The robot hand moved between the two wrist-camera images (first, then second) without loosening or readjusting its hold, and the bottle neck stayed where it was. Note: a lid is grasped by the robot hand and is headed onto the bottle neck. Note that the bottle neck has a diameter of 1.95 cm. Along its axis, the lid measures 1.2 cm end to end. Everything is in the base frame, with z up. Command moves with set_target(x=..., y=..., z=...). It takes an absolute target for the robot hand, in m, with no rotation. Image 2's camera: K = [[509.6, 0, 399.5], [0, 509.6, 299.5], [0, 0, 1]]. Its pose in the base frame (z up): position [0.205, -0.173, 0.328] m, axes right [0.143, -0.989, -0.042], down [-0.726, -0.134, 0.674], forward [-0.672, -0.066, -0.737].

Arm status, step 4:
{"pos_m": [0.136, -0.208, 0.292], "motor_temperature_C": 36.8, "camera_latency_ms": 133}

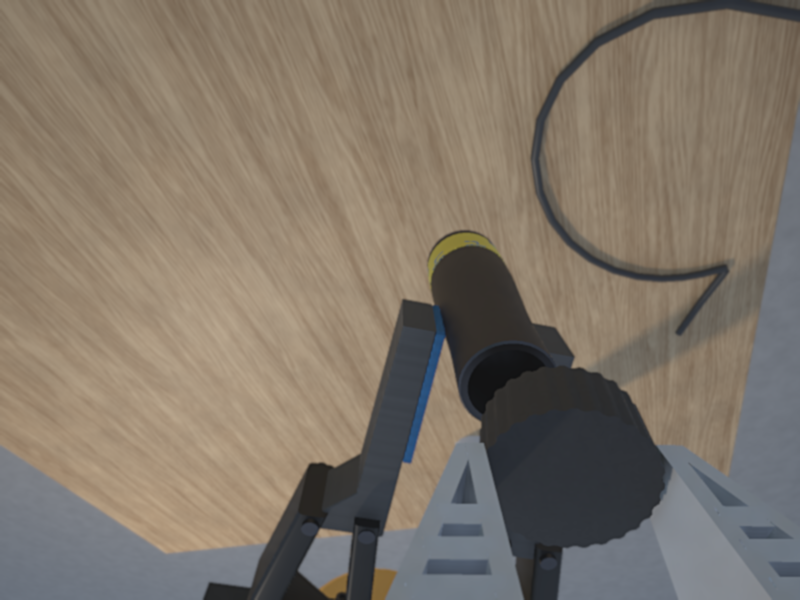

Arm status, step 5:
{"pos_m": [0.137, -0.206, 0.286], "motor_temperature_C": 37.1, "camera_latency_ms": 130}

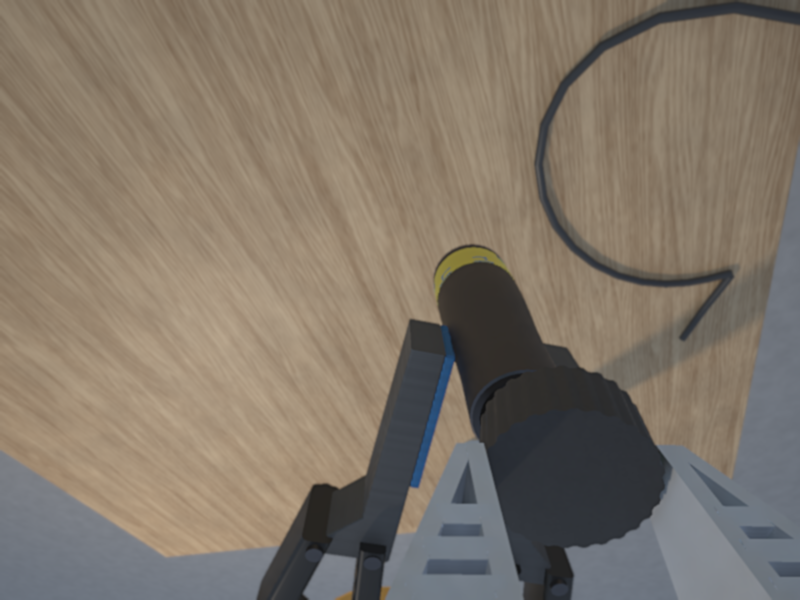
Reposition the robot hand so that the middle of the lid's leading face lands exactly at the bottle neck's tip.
set_target(x=0.131, y=-0.203, z=0.279)
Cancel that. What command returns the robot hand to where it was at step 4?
set_target(x=0.136, y=-0.208, z=0.292)
